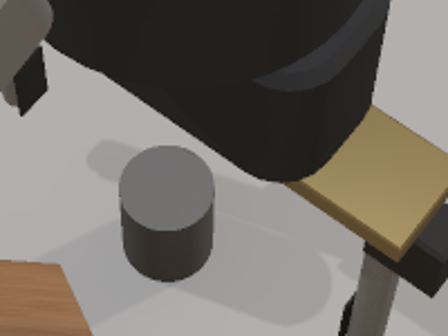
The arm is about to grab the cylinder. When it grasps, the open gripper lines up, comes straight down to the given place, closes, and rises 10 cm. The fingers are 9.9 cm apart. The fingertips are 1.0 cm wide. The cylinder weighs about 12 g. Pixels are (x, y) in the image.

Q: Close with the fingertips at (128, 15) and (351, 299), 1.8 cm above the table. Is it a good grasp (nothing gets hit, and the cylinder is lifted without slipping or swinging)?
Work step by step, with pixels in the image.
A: Way in: clear.
Between the pads: nothing. They close 0.7 cm to the side of it.
Answer: No
